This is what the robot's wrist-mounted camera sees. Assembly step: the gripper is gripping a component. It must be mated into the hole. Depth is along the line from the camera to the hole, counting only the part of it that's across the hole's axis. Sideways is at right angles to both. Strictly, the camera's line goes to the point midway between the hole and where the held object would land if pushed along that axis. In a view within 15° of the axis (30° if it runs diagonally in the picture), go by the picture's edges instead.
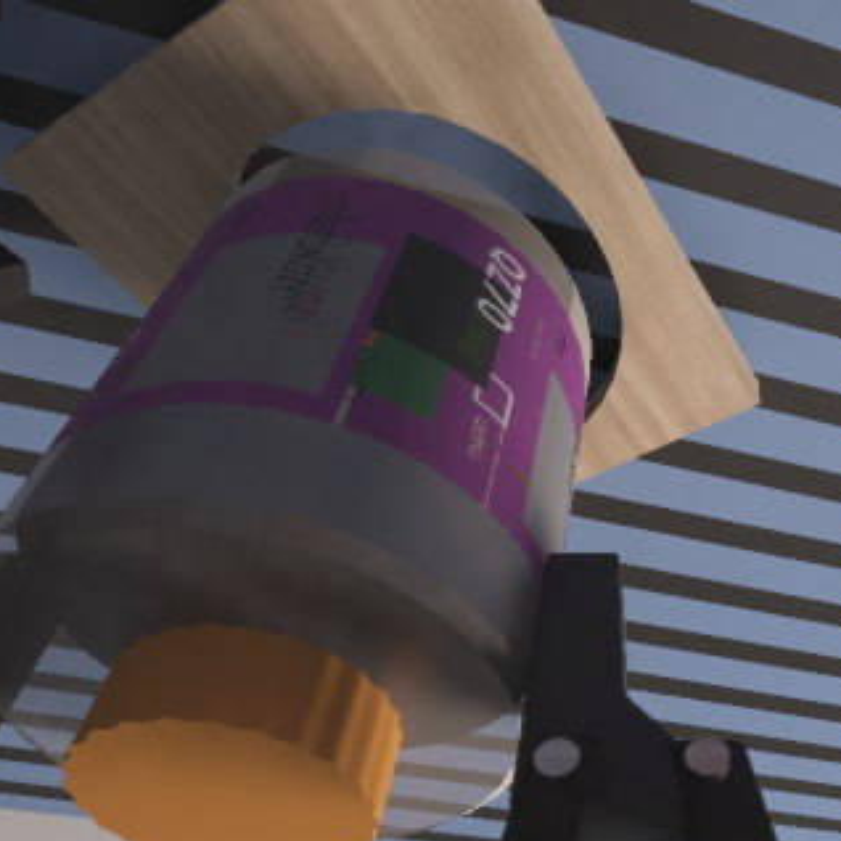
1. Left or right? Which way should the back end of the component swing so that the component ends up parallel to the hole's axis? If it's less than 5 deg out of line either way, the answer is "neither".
neither
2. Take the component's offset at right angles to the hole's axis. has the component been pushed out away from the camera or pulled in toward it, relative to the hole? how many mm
pulled in toward the camera, 1.1 mm
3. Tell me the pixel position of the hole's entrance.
(427, 315)
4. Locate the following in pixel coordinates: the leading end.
(408, 329)
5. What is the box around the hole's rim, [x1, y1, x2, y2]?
[217, 109, 621, 467]
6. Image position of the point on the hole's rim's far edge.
(376, 450)
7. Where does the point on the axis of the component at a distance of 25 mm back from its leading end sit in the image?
(374, 418)
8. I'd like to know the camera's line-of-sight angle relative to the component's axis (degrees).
34.8
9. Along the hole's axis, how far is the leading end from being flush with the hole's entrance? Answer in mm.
7.9 mm
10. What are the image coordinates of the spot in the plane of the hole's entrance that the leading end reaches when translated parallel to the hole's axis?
(417, 304)
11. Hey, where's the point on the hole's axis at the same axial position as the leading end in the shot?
(418, 339)
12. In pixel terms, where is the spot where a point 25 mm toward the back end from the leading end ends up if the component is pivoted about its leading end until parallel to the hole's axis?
(374, 418)
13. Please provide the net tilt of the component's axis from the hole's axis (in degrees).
0.1
